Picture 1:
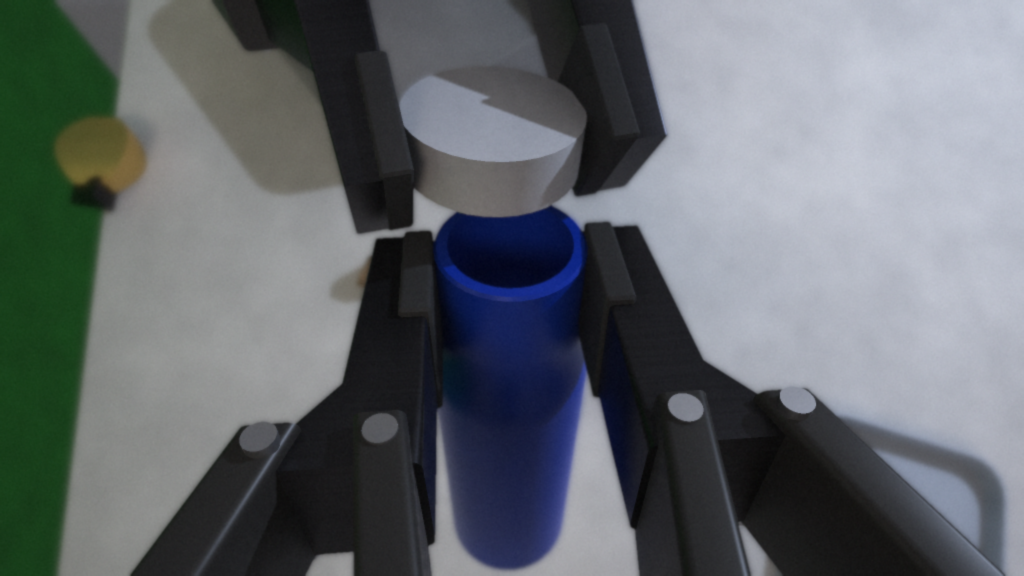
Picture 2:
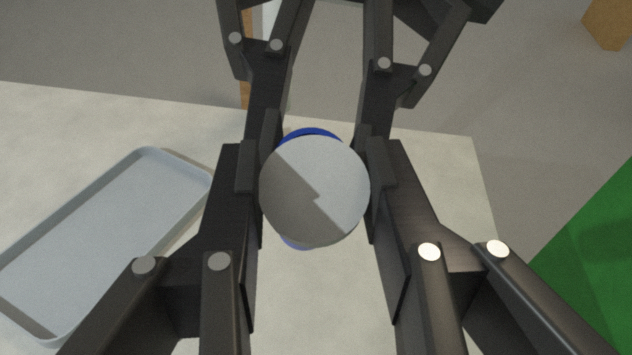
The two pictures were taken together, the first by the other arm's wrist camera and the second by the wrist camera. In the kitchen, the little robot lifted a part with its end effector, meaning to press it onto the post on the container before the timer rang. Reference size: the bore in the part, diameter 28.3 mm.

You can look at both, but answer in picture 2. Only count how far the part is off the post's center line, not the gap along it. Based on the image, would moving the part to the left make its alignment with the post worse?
No
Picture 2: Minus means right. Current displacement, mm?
-2.4 mm
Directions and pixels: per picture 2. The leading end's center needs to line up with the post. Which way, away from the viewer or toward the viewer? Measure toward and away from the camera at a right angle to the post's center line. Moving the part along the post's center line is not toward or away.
Away
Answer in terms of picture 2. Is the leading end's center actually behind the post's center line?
No
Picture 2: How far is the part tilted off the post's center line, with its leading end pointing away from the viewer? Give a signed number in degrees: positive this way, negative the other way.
1
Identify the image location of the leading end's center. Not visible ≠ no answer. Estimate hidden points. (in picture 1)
[491, 163]
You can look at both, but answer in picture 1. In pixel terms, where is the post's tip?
[510, 242]
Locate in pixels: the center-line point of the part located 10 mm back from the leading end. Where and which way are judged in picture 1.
[493, 114]
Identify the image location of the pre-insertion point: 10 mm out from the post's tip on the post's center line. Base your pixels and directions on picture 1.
[510, 198]
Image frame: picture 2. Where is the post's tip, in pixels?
[311, 163]
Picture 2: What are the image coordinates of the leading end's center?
[314, 196]
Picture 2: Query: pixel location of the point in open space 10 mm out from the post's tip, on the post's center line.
[313, 153]
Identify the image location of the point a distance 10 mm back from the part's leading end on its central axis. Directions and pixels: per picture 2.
[313, 188]
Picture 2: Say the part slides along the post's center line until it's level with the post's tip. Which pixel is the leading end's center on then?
[313, 202]
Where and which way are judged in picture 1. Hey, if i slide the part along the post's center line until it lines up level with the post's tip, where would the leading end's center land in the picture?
[491, 196]
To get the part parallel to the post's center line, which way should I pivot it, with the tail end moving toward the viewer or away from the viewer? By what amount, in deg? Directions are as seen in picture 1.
Toward, 1°
